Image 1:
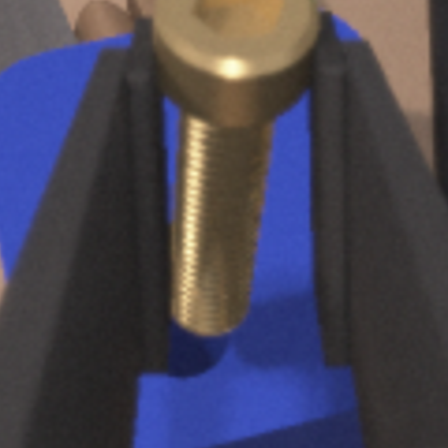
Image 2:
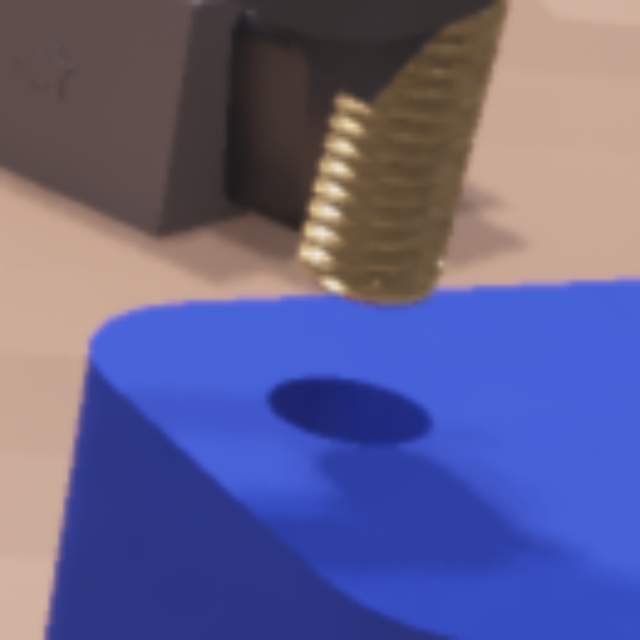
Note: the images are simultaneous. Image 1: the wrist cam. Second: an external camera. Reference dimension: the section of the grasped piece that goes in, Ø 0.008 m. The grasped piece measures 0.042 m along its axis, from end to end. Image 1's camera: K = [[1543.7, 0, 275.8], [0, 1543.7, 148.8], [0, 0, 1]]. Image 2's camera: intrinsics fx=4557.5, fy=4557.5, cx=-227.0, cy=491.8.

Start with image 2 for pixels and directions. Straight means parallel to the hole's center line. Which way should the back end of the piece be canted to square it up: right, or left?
It should be canted left.

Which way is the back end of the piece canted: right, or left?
It's canted right.

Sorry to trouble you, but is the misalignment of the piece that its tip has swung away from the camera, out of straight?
Yes

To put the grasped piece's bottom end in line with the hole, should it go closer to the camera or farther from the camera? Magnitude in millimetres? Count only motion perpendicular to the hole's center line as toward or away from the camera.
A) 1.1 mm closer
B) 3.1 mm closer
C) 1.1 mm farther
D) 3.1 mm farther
D

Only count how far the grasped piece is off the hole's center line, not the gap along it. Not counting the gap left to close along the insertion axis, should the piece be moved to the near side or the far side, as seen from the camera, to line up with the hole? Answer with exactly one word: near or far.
far
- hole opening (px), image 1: [183, 336]
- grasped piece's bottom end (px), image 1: [208, 302]
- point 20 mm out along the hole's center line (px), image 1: [174, 230]
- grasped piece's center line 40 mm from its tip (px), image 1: [236, 20]
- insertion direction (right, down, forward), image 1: [-0.01, 0.58, 0.82]
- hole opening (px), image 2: [349, 410]
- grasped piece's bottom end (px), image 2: [366, 277]
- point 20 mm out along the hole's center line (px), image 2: [410, 74]
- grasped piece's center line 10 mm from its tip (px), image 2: [408, 111]
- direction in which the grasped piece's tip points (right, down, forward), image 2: [-0.16, 0.87, 0.47]
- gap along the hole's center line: 9.2 mm
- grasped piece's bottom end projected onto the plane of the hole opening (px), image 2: [338, 430]
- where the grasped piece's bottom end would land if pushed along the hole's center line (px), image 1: [211, 347]

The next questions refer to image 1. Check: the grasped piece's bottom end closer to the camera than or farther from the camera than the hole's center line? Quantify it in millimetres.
closer, 1.6 mm
